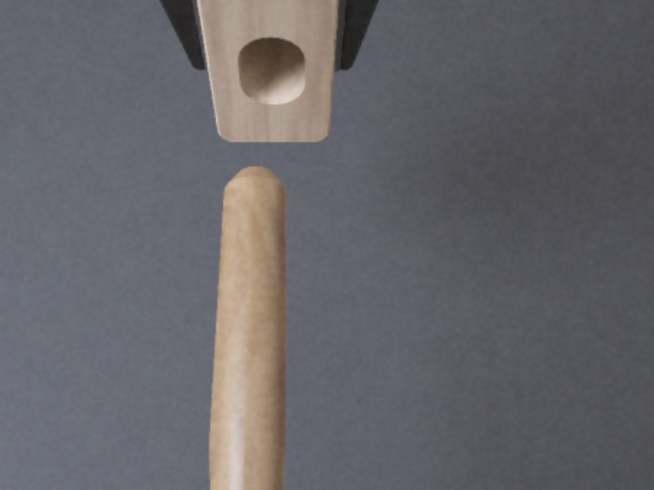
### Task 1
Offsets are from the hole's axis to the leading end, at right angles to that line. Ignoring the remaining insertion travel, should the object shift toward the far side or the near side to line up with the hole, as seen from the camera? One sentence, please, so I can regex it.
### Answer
It should shift toward the far side.
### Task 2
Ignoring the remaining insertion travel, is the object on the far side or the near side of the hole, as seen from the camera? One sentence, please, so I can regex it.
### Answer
It is on the near side.
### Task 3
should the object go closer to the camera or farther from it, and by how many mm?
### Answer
farther from the camera, 1 mm
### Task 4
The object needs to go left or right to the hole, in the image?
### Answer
Right
